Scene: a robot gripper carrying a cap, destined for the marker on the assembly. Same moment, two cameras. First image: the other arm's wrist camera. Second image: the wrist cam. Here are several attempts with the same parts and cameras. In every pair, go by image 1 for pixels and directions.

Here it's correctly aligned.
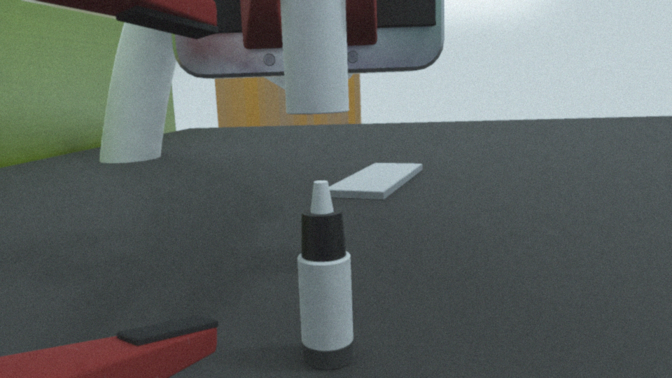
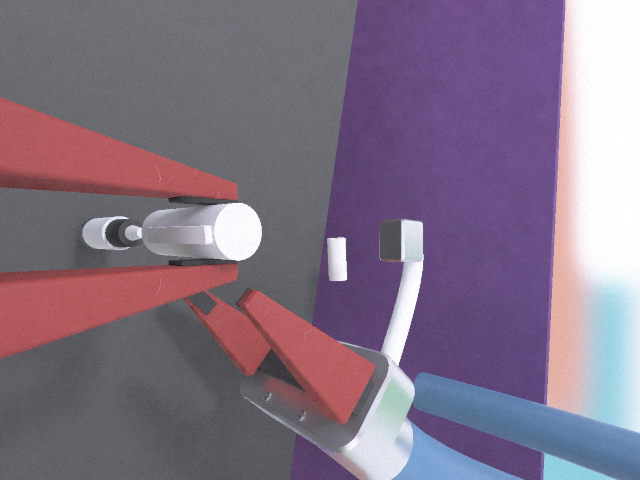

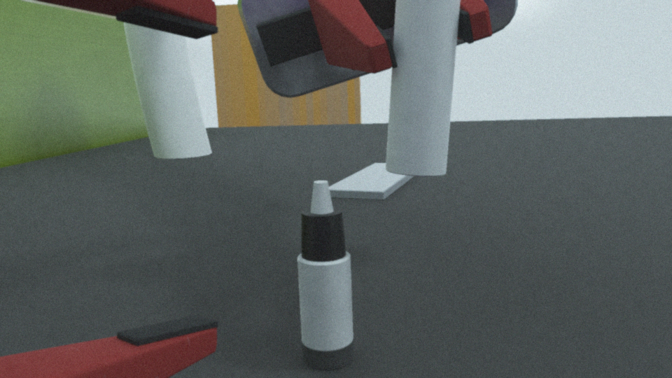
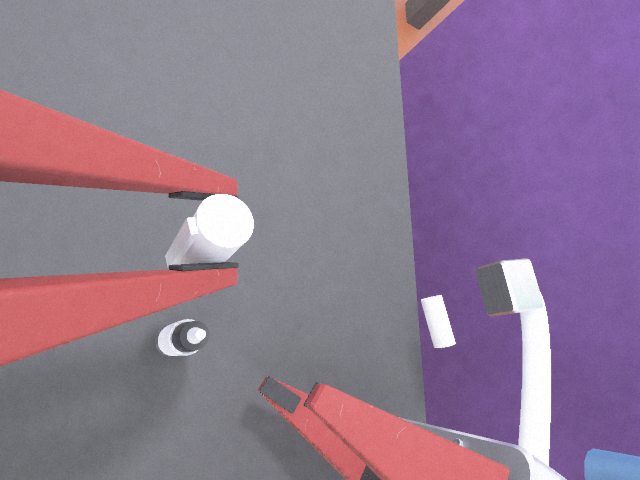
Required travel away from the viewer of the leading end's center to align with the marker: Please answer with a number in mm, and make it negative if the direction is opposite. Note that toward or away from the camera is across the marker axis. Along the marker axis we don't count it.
-4.8

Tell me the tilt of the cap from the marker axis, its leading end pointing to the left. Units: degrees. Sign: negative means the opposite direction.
+4.7
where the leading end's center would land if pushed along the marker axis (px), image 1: (415, 176)
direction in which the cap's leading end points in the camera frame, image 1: [-0.05, 0.98, 0.18]
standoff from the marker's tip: 1.4 mm
